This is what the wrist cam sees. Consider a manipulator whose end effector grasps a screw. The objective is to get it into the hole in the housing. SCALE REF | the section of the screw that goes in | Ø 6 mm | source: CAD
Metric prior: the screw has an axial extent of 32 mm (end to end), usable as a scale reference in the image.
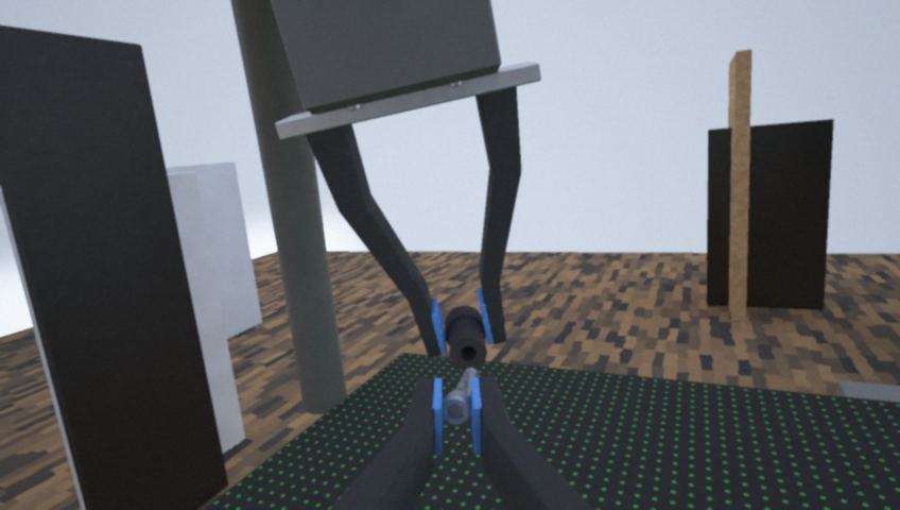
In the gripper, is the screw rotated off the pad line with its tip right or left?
Right
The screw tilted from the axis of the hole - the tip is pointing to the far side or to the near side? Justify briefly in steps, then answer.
Tip at x=471, y=375
30 mm back along its center line: x=456, y=408
If it were straight, that would be at x=477, y=418
The difference has a component of 11.7 px to the near side
At about 2.91 px/mm, that's 11.7 / 2.91 = 4.0 mm
Its tail end leans asin(4.0 / 30) = 8° that way, so its tip points to the far side
So: Far side
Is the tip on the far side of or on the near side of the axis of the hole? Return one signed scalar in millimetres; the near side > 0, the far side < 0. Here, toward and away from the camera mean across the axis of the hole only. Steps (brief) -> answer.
Tip at x=471, y=375, hole at x=468, y=353
Gap along the axis ≈ 12.2 mm
Pushed straight in, it lands at x=469, y=361
Its miss has a component of 7.5 px to the far side
Scale that way ≈ 2.39 px/mm
Offset = 7.5 / 2.39 = 3.1 mm
So: -3.1
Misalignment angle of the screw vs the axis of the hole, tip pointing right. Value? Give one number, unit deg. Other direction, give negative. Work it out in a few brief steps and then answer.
Tip at x=471, y=375
30 mm back along its center line: x=456, y=408
If it were straight, that would be at x=477, y=418
The difference has a component of 19.0 px left
At about 3.21 px/mm, that's 19.0 / 3.21 = 5.9 mm
Its tail end leans asin(5.9 / 30) = 11° that way, so its tip points right
So: 11
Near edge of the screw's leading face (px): x=470, y=367
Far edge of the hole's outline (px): x=469, y=361
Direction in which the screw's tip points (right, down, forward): [0.18, -0.11, 0.98]
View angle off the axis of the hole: 24°
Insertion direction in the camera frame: [-0.03, -0.22, 0.98]
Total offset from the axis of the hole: 3.1 mm
